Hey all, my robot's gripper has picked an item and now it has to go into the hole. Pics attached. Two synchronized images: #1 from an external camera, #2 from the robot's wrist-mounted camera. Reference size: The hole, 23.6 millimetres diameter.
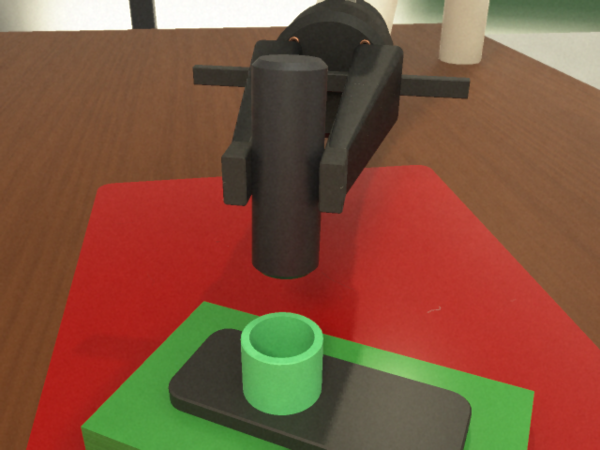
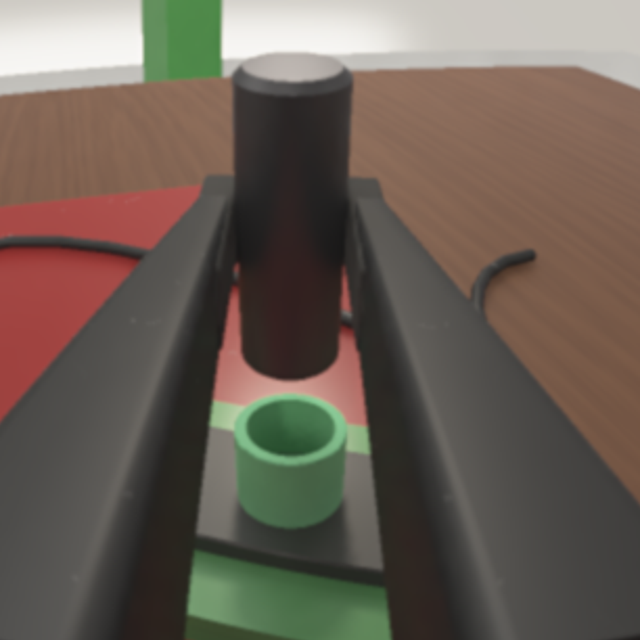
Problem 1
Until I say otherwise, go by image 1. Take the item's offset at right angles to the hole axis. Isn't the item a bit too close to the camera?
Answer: No
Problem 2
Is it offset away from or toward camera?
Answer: Away
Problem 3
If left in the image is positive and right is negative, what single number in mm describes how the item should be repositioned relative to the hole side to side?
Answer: +1.2 mm
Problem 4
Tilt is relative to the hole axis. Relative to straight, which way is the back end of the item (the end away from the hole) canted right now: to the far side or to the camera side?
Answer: Far side
